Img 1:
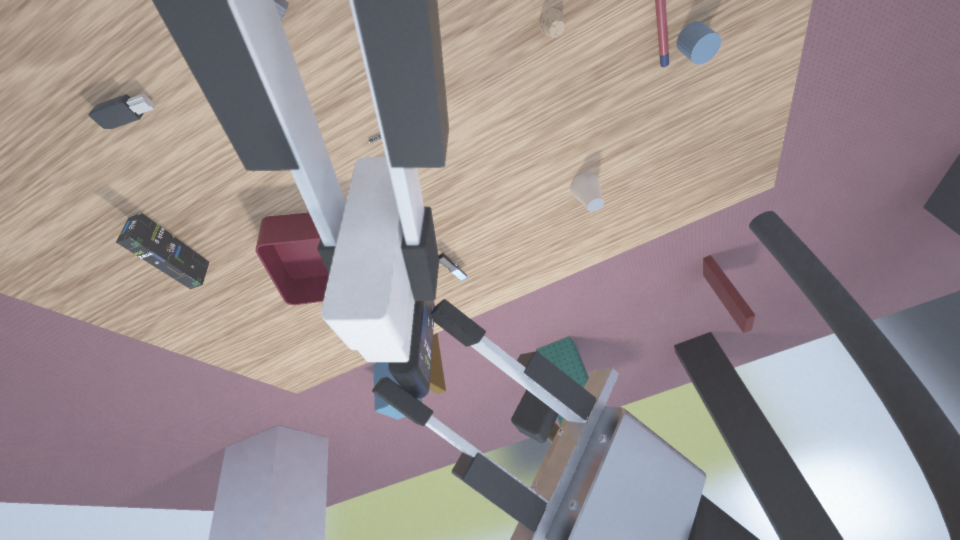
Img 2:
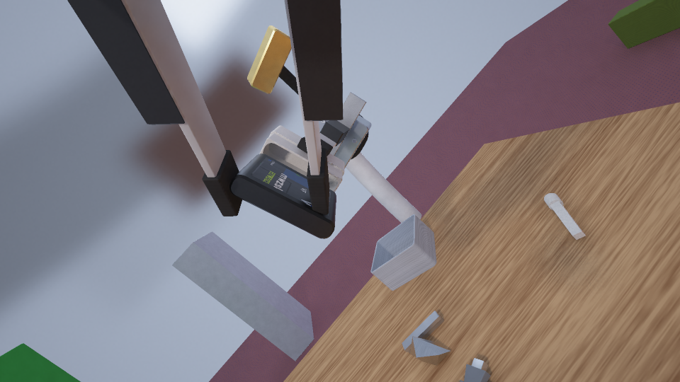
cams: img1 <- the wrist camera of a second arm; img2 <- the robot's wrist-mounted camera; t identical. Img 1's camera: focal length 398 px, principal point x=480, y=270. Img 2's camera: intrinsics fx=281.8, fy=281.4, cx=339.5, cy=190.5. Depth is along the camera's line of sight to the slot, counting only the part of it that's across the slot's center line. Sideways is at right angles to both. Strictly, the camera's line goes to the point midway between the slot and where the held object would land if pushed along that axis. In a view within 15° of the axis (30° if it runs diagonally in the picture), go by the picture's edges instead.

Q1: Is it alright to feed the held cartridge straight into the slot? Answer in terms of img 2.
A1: Yes. It's lined up and straight, so push it straight in.
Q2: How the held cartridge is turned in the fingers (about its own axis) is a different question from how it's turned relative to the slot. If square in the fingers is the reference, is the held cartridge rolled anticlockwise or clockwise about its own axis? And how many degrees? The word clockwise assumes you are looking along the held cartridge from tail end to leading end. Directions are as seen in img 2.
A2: 32° clockwise
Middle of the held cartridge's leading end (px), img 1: x=407, y=314
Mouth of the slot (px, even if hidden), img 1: x=396, y=289
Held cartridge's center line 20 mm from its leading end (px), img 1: x=415, y=331
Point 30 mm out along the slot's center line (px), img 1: x=409, y=320
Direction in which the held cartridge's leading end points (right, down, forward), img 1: [-0.03, -0.51, -0.86]
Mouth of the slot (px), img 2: x=301, y=168
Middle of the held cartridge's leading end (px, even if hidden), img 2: x=295, y=180
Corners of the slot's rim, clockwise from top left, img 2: x=268, y=140, x=340, y=180, x=331, y=194, x=260, y=156
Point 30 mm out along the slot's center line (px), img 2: x=294, y=183
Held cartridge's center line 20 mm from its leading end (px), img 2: x=290, y=193
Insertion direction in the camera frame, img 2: [0.01, -0.39, 0.92]
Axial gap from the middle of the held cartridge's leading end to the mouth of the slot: 0.0239 m
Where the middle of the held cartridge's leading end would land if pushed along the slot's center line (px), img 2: x=301, y=168
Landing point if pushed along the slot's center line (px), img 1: x=396, y=289
